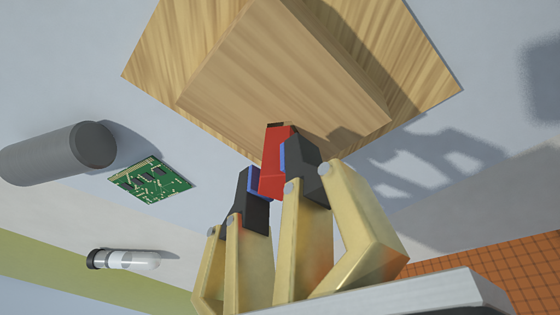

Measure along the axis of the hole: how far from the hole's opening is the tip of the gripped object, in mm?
2 mm
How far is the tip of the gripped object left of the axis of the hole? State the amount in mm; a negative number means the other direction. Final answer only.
1
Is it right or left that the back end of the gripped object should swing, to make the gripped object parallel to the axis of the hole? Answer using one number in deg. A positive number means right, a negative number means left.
-1
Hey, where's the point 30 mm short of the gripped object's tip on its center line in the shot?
(277, 184)
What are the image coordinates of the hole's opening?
(282, 134)
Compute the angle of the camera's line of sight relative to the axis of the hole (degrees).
41°
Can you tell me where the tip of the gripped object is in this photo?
(280, 138)
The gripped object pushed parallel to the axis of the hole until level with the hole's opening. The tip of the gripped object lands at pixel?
(280, 136)
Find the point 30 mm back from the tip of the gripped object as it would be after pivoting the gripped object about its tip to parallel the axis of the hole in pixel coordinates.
(276, 185)
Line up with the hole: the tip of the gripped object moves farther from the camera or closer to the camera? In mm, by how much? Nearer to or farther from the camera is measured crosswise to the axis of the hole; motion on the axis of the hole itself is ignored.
Closer, 1 mm
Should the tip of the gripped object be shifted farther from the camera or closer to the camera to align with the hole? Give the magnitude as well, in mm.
Closer, 1 mm
